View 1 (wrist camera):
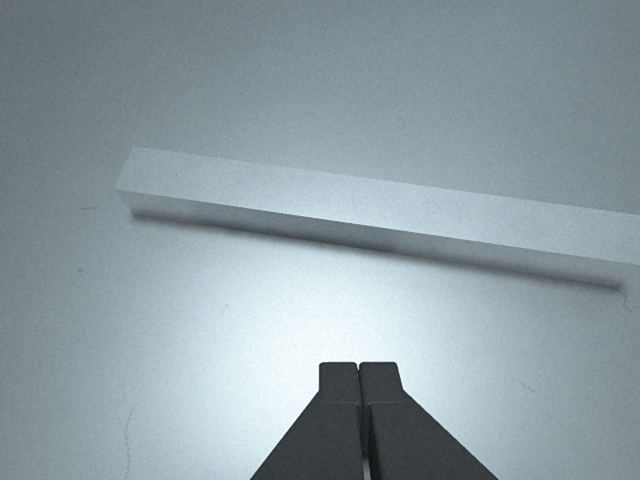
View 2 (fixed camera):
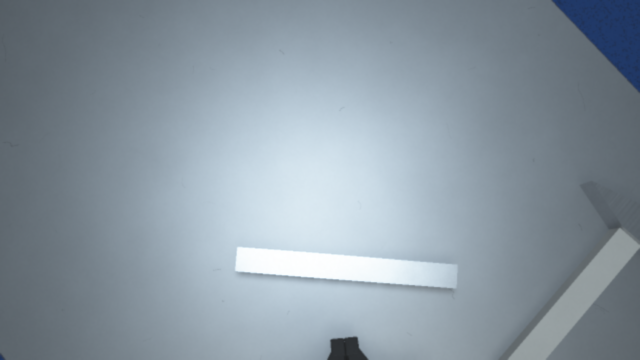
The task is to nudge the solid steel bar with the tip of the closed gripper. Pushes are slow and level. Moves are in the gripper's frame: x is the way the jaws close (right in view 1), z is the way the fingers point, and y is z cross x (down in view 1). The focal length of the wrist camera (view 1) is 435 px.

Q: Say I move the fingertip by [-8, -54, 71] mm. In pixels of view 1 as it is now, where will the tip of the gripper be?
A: [324, 133]

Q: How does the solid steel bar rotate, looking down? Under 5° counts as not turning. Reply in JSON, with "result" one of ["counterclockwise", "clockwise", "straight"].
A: {"result": "clockwise"}
